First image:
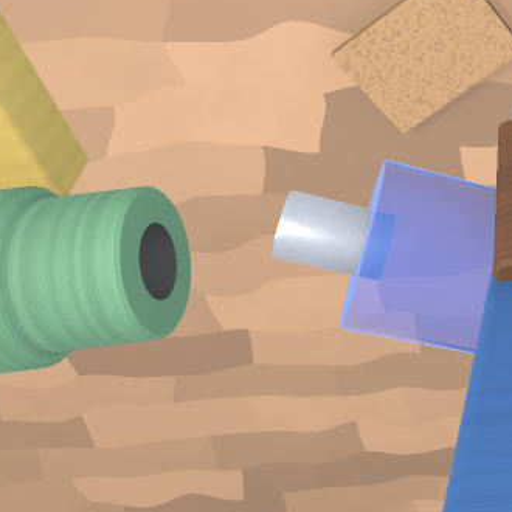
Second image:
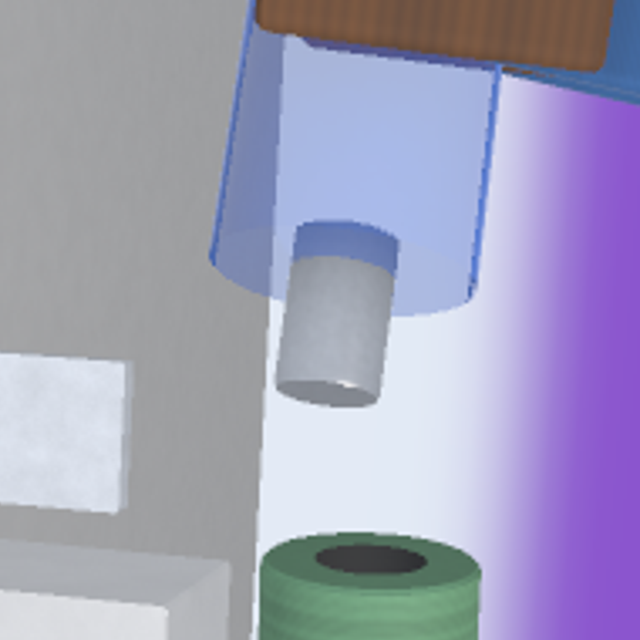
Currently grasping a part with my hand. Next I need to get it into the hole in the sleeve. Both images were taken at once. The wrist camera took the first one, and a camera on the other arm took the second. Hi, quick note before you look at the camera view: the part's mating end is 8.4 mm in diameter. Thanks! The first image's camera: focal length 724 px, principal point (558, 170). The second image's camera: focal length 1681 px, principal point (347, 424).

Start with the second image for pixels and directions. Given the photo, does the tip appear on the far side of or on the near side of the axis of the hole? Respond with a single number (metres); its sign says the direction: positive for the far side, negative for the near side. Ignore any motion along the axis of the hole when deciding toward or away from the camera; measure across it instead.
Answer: 0.0001

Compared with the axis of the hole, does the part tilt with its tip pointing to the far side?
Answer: No

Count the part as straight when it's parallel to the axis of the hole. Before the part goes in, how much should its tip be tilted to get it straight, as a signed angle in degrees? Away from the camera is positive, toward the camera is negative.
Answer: +24°

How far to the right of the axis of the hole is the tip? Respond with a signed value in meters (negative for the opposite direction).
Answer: -0.0040

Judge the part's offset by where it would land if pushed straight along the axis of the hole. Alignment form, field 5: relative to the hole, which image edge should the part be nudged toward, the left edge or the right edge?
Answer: Right edge
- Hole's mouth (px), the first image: (158, 261)
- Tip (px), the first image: (280, 223)
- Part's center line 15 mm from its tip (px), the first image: (403, 251)
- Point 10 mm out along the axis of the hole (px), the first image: (247, 250)
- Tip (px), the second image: (326, 394)
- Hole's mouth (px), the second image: (370, 559)
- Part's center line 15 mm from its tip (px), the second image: (350, 214)
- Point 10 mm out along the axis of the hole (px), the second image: (375, 436)
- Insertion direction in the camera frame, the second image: [-0.04, 0.98, 0.19]
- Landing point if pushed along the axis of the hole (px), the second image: (320, 556)
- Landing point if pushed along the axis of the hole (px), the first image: (168, 237)
